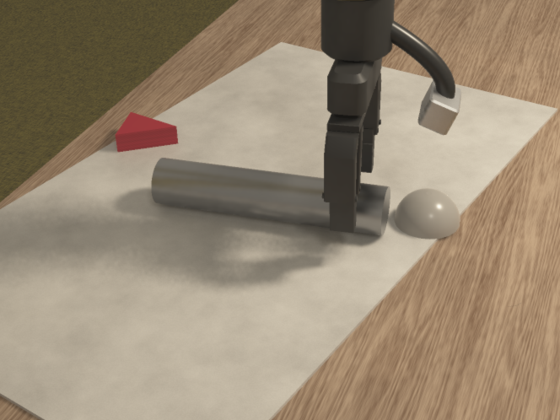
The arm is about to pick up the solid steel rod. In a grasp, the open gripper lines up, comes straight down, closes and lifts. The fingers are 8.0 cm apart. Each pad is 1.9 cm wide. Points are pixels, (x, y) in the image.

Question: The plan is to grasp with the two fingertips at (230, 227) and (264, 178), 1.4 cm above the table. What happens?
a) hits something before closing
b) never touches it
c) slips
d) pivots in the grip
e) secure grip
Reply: d
